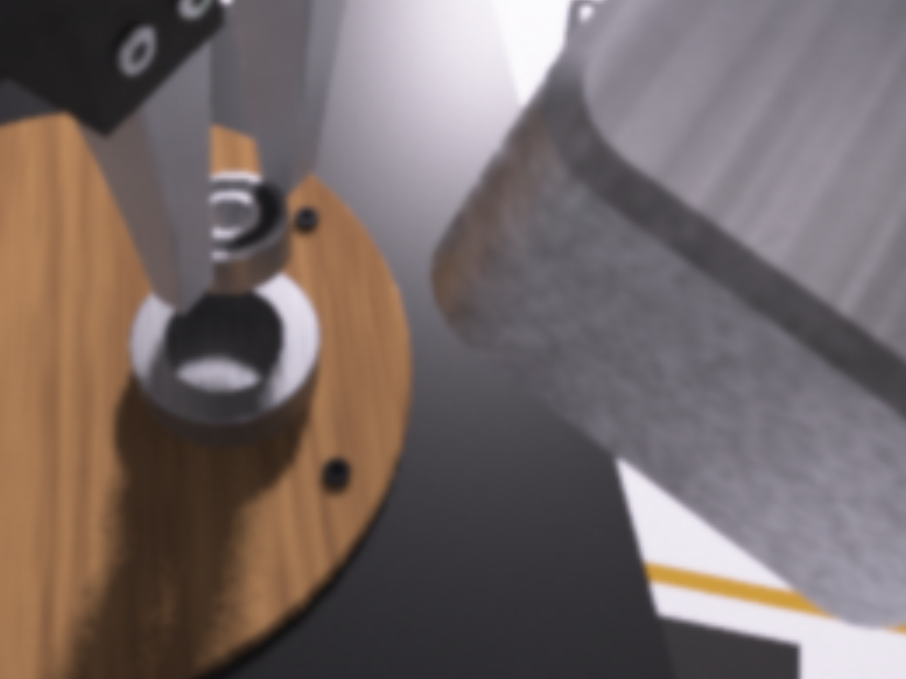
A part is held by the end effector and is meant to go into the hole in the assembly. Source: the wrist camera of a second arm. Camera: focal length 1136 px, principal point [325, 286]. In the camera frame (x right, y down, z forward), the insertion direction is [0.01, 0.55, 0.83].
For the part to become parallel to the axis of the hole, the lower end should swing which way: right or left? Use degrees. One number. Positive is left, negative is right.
1
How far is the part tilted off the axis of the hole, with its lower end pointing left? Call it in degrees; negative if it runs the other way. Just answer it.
-1
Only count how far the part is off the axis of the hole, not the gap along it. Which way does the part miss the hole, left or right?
right
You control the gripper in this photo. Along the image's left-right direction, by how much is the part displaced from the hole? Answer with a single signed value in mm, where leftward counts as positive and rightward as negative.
-3.1 mm
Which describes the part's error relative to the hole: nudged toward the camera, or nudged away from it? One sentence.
It's nudged away from the camera.
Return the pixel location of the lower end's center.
[233, 249]
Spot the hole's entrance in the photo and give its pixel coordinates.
[224, 336]
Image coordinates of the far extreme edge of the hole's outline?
[217, 286]
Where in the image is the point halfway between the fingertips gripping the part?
[238, 232]
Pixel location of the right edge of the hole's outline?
[285, 327]
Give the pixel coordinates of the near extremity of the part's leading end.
[239, 293]
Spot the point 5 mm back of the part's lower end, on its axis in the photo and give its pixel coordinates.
[229, 225]
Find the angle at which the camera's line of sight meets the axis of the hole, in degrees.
32°
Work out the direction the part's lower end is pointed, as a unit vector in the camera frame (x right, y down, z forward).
[0.05, 0.66, 0.75]
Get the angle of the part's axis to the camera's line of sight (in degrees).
44°
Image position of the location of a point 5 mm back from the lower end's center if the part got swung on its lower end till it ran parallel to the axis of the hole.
[230, 228]
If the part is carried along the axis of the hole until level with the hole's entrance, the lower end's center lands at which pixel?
[238, 288]
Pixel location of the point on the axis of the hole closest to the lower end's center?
[218, 298]
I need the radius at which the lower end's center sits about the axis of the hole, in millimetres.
8.8 mm
